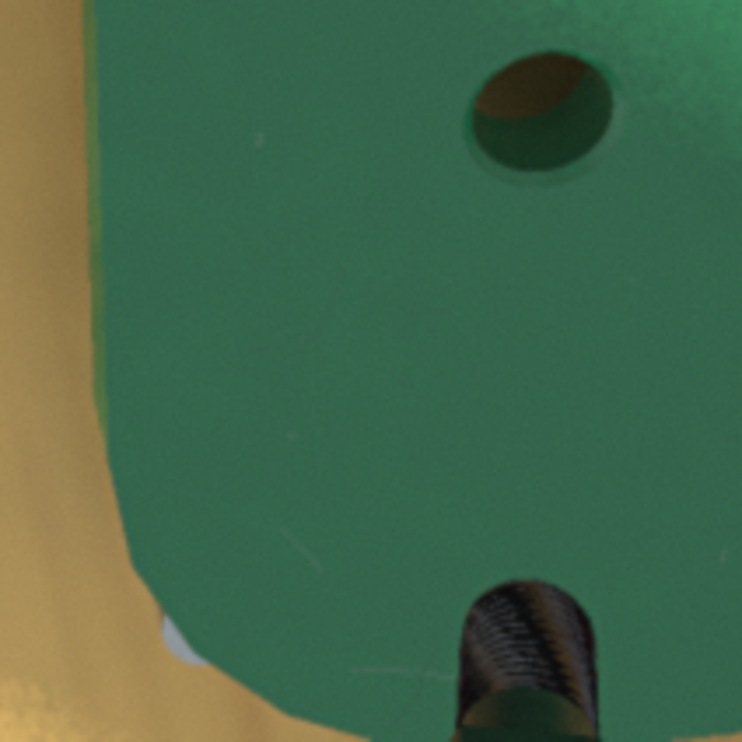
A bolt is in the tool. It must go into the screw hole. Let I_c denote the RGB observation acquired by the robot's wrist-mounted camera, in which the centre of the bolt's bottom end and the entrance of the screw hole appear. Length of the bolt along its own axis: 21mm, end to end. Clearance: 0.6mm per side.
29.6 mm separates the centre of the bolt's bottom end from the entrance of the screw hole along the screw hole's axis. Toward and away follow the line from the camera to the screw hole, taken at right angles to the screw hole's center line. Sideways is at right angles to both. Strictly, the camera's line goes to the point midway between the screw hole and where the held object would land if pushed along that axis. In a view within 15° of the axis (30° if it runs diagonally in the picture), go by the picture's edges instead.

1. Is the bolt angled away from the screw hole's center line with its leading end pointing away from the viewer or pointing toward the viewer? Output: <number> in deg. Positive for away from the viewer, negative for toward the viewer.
22
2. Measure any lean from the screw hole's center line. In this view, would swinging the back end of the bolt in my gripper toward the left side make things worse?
Yes
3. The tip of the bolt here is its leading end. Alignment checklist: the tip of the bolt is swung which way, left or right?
right
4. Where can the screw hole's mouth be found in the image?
(545, 119)
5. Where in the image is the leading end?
(528, 638)
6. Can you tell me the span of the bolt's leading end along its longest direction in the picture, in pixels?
134 px
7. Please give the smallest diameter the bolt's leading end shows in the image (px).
122 px
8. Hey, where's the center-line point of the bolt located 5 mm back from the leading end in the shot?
(527, 694)
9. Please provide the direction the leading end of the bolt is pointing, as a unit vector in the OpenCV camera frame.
[0.20, -0.17, 0.97]
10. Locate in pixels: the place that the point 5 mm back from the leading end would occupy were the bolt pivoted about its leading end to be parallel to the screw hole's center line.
(561, 733)
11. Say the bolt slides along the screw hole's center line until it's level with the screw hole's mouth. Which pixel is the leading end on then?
(367, 180)
